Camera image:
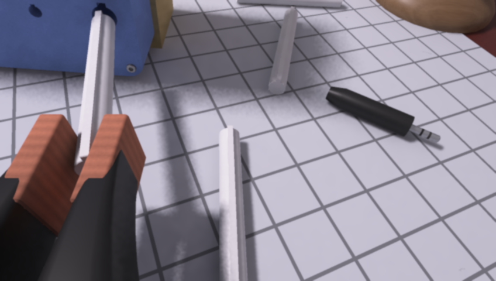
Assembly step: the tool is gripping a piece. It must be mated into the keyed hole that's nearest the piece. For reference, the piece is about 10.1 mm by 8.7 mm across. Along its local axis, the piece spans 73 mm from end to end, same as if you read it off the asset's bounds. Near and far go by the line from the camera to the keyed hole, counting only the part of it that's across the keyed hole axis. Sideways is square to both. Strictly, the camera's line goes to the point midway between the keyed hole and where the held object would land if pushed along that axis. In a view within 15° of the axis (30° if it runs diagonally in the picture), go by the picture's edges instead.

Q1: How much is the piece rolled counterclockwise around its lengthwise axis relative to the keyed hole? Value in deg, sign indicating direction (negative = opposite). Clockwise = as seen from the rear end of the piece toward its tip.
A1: 5

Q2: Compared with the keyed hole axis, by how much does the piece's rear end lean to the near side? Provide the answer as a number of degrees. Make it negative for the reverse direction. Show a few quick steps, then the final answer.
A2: Tip at (103, 24)
50 mm back along its center line: (97, 108)
If it were straight, that would be at (56, 112)
The difference has a component of 16.6 px to the near side
At about 2.05 px/mm, that's 16.6 / 2.05 = 8.1 mm
Its rear end leans asin(8.1 / 50) = 9° that way, so its tip points to the far side
Answer: 9

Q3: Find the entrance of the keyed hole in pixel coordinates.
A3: (104, 17)

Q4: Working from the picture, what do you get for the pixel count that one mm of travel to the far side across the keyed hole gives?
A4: 1.9

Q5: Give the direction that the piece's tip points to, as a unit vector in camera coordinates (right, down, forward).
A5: [-0.24, -0.75, 0.62]

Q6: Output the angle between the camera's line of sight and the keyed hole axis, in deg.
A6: 37

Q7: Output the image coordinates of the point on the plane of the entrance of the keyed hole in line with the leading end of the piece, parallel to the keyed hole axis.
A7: (106, 18)
